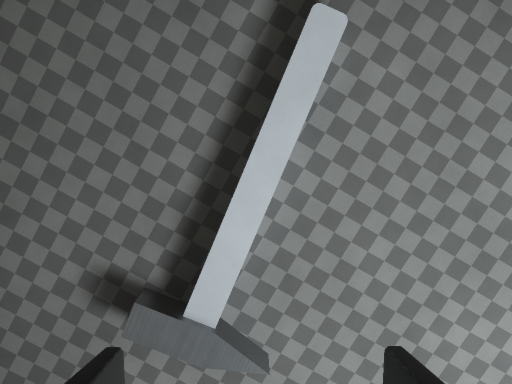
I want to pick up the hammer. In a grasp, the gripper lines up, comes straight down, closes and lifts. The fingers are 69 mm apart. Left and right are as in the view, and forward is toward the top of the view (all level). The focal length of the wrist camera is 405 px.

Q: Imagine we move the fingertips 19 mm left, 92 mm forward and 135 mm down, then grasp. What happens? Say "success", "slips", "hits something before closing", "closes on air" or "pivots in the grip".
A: hits something before closing

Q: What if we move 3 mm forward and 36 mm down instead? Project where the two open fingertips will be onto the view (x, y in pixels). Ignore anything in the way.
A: [156, 301] and [351, 301]

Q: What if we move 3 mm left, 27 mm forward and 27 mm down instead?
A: [136, 242] and [350, 242]

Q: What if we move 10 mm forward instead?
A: [122, 334] and [385, 333]

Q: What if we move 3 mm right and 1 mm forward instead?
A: [137, 366] and [396, 365]
